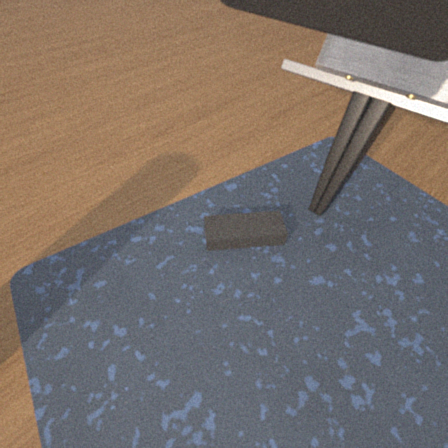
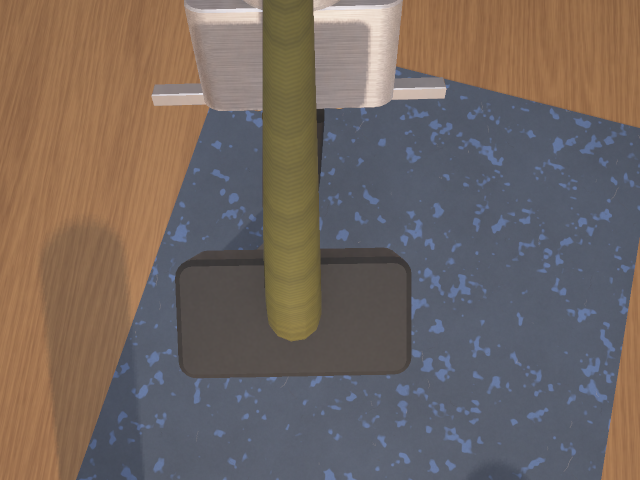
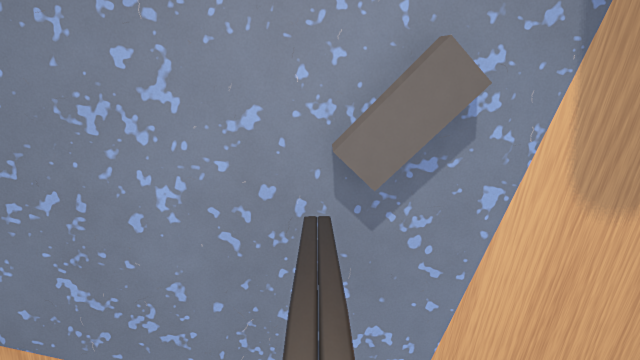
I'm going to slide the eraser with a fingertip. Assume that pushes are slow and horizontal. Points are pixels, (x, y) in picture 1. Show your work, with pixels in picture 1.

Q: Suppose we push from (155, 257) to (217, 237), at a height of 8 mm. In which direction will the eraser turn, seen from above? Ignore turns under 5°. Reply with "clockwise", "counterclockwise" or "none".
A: Center of mass: (244, 230)
The line of the push goes through the center of mass.
That leaves almost no lever to turn it.
Answer: none
